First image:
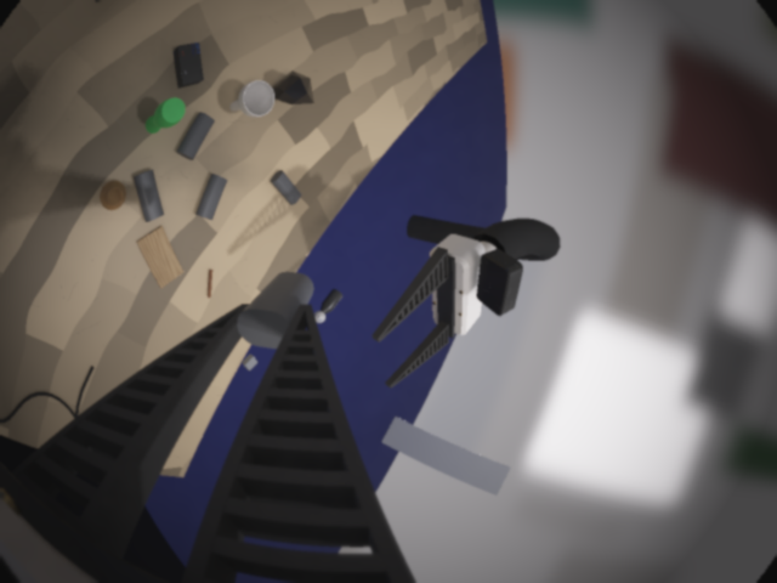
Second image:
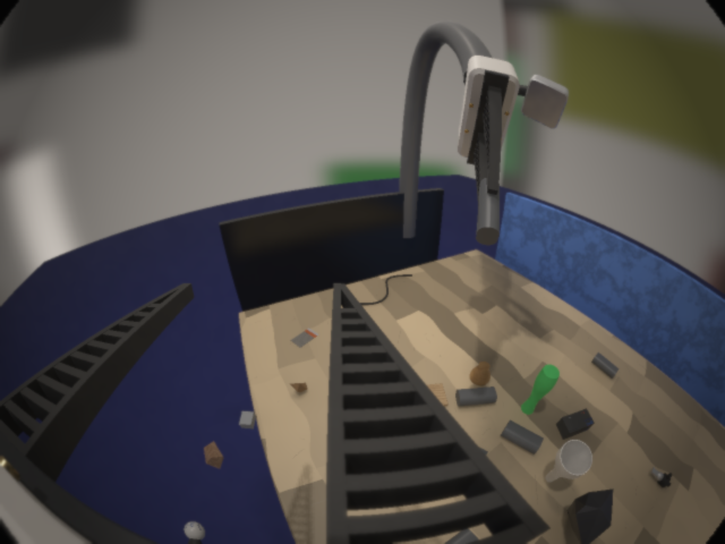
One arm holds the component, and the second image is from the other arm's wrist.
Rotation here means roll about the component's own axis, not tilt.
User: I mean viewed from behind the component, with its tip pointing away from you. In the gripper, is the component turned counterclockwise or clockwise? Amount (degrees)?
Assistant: 7° clockwise
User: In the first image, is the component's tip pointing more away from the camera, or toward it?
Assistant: away
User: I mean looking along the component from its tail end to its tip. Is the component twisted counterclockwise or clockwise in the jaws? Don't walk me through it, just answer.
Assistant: clockwise
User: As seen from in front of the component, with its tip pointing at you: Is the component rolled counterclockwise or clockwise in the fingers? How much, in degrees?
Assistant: 7° counterclockwise
